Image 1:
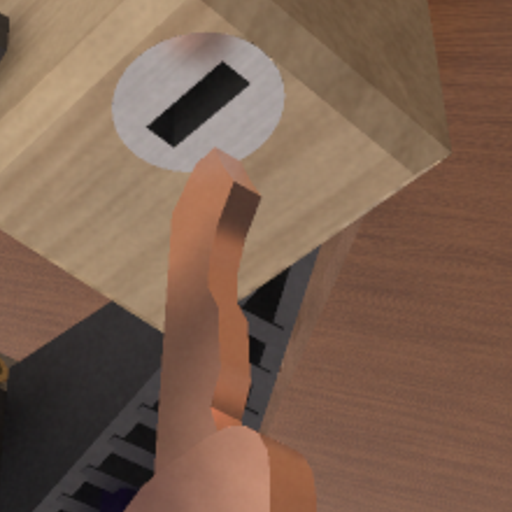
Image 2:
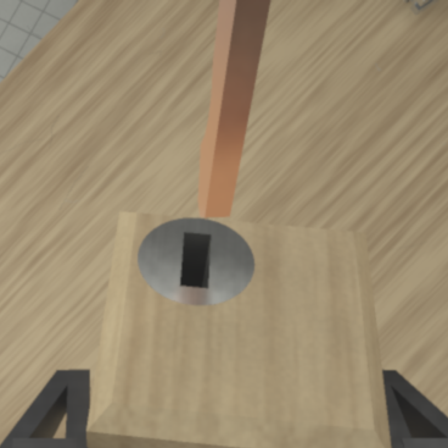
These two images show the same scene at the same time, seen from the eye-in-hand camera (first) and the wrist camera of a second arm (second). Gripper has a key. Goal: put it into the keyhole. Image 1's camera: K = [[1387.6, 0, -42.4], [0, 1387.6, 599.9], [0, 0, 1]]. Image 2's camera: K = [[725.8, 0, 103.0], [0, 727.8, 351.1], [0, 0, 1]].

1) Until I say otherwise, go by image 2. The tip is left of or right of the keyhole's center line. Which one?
right
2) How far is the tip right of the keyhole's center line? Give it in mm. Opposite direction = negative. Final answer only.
1
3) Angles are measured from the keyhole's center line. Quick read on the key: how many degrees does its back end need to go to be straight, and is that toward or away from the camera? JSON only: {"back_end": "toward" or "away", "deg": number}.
{"back_end": "away", "deg": 4}
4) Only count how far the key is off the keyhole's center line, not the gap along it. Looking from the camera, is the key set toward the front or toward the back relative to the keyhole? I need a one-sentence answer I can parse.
It is set toward the back.
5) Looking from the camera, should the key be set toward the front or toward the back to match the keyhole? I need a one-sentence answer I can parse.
It should be set toward the front.
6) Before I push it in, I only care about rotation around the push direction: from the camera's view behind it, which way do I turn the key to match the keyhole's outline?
Clockwise
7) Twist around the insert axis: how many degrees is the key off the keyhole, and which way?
8°, counterclockwise
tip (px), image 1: (218, 163)
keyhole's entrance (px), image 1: (197, 105)
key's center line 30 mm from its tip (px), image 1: (203, 479)
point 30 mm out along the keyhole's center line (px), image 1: (205, 389)
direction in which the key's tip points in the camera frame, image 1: [0.12, -0.88, 0.47]
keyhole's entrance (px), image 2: (195, 259)
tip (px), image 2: (210, 208)
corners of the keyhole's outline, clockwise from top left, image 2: (183, 232), (211, 234), (208, 288), (179, 286)
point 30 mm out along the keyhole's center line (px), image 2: (233, 23)
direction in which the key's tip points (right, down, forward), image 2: [0.02, 0.51, 0.86]
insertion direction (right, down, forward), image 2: [0.00, 0.57, 0.82]
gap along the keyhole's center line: 7 mm
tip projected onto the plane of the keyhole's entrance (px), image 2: (203, 252)
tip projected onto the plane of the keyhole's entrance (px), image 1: (215, 101)
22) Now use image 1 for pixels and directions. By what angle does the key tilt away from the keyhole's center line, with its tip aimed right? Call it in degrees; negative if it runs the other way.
4
